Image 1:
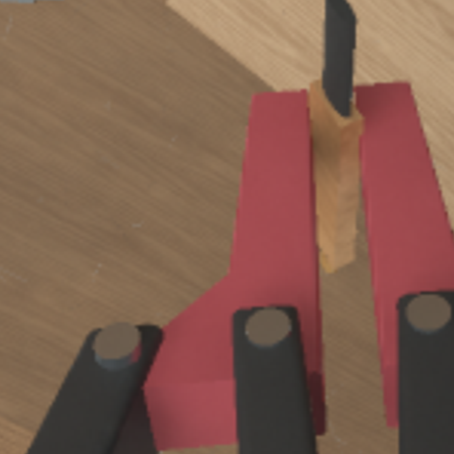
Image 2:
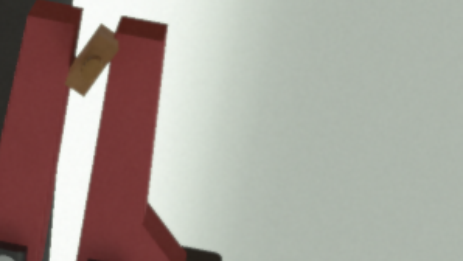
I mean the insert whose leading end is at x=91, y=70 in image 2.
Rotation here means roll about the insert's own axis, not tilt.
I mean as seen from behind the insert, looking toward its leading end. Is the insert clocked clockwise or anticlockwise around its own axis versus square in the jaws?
Anticlockwise

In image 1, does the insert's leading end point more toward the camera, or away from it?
Away

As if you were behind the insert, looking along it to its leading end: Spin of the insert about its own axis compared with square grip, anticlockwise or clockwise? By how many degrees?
Anticlockwise, 25°

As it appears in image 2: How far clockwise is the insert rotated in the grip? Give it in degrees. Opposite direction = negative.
+25
